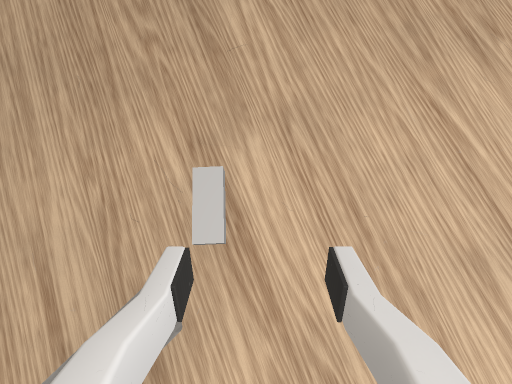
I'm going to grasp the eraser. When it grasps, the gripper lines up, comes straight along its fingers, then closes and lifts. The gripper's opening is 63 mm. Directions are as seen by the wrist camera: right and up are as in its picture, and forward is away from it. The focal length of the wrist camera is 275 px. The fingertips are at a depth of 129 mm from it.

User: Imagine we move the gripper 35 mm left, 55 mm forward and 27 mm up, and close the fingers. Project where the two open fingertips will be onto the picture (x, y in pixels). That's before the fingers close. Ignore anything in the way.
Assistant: (158, 202) and (252, 202)

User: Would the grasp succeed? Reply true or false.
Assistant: true

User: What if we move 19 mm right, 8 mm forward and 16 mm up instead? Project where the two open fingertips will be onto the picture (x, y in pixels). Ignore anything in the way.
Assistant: (232, 228) and (359, 227)

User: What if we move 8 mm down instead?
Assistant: (192, 279) and (327, 279)

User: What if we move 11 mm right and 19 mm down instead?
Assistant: (214, 304) and (348, 304)
